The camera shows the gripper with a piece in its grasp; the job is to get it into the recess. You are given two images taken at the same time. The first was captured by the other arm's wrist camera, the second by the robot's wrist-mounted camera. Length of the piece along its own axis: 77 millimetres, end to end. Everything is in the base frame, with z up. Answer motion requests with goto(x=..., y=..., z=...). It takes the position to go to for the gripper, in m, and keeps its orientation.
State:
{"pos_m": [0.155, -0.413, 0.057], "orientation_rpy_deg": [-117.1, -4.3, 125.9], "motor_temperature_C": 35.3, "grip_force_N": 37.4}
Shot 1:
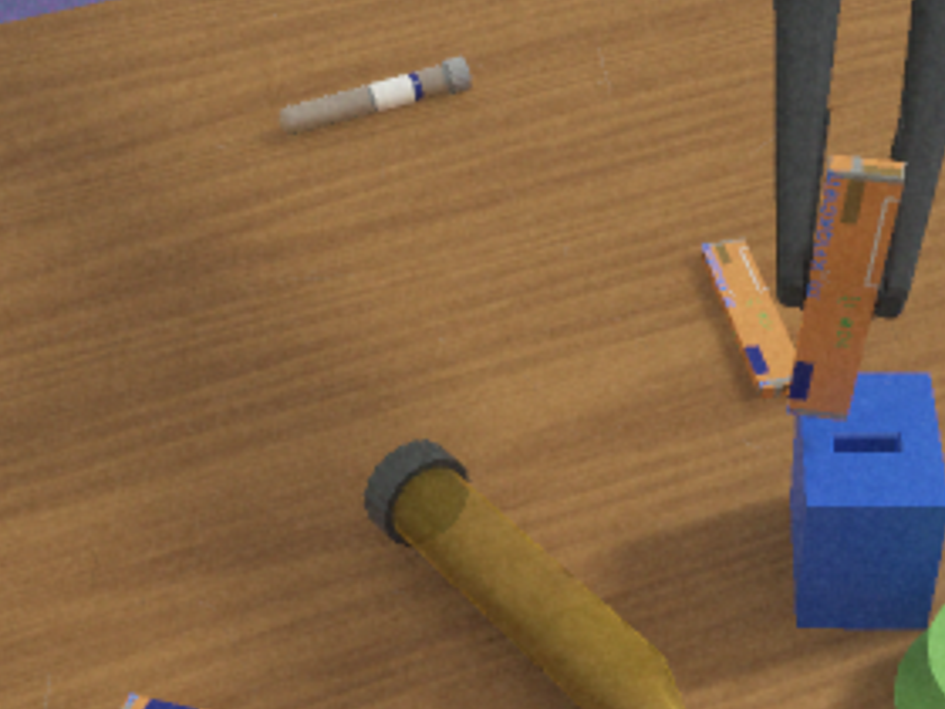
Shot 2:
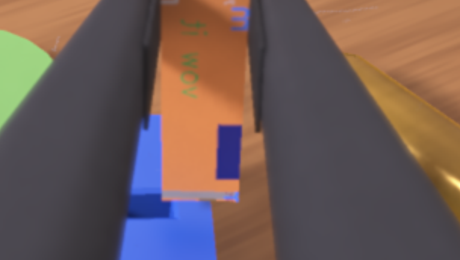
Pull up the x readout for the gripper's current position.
0.155
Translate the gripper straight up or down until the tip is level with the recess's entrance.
goto(x=0.155, y=-0.413, z=0.049)
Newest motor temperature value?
35.3 C
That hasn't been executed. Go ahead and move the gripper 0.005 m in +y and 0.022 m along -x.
goto(x=0.133, y=-0.408, z=0.057)
